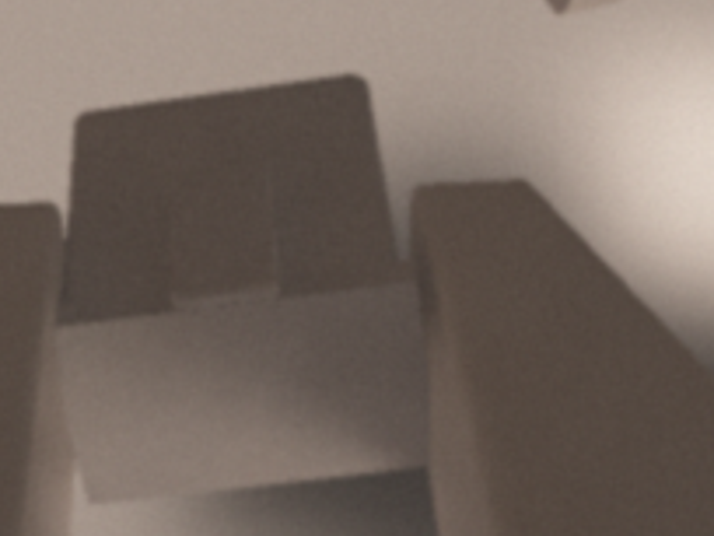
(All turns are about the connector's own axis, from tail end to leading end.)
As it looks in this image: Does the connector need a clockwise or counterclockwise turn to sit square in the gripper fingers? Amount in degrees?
Clockwise, 6 deg
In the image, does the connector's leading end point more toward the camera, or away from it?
Away
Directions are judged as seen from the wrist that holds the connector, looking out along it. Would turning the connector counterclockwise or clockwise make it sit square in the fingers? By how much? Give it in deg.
Clockwise, 6 deg
